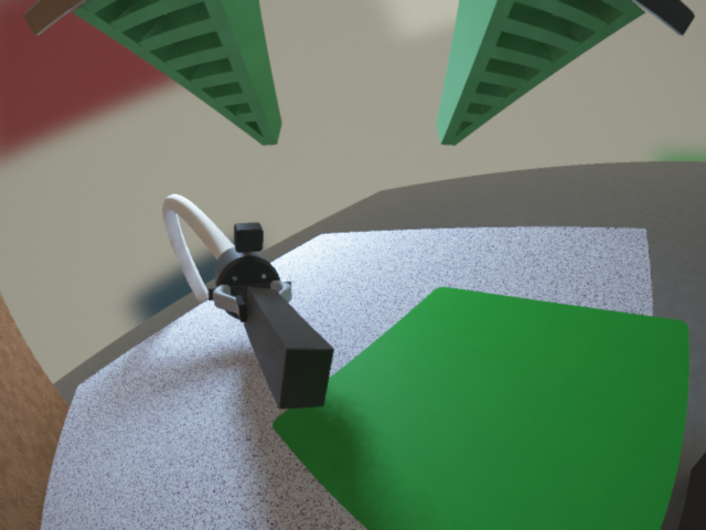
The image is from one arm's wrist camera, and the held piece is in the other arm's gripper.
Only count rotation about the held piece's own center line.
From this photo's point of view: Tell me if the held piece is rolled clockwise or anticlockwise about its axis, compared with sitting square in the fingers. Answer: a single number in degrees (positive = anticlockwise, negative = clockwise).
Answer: -11.1
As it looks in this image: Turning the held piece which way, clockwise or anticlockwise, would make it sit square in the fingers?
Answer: anticlockwise
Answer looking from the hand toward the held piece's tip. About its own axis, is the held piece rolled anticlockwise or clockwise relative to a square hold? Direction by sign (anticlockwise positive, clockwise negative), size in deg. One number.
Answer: 11.1
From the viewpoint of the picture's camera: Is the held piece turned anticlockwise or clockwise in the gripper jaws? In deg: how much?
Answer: clockwise, 11.1°
